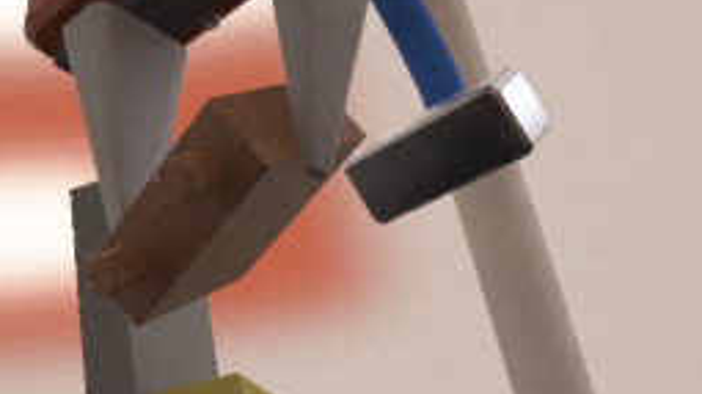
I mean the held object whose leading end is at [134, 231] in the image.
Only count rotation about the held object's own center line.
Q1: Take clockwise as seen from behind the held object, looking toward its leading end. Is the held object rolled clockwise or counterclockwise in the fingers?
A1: clockwise
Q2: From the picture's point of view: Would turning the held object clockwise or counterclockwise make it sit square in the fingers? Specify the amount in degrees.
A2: 18 deg clockwise
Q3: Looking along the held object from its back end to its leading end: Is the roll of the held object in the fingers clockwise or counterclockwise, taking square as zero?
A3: clockwise
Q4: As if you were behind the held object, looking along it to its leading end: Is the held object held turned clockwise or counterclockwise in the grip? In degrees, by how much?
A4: 18 deg clockwise
